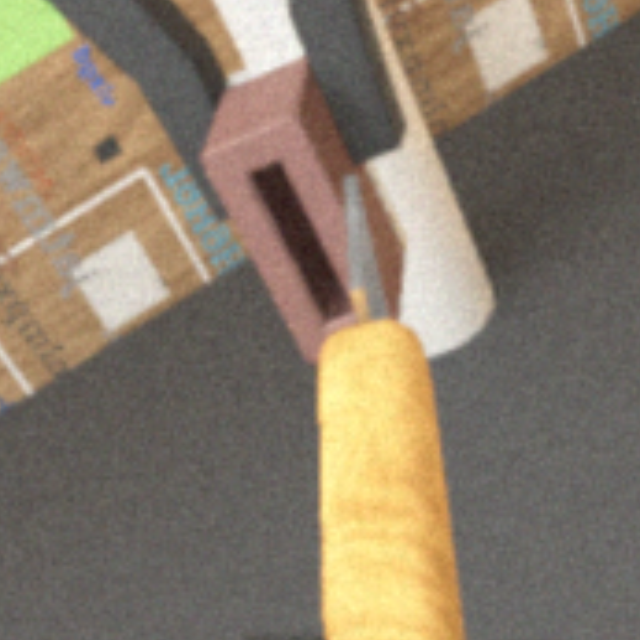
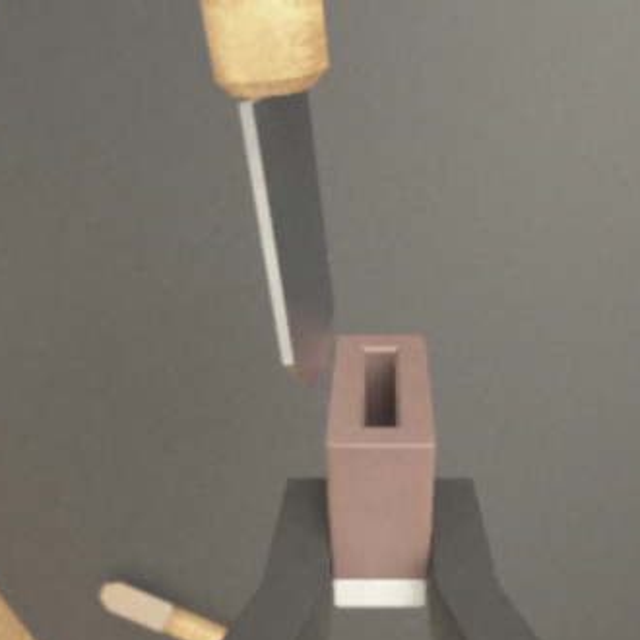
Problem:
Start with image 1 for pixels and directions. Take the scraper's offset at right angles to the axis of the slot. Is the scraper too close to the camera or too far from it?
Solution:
Too close

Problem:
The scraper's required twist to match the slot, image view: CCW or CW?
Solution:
CCW

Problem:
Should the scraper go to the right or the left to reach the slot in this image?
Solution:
The left

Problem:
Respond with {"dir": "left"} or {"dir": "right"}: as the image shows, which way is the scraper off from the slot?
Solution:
{"dir": "right"}

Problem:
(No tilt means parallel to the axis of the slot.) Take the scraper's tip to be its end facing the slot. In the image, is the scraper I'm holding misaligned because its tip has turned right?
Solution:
No

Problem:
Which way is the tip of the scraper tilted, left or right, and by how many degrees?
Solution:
Left, 5 degrees

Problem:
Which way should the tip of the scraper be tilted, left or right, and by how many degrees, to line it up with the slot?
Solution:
Right, 5 degrees
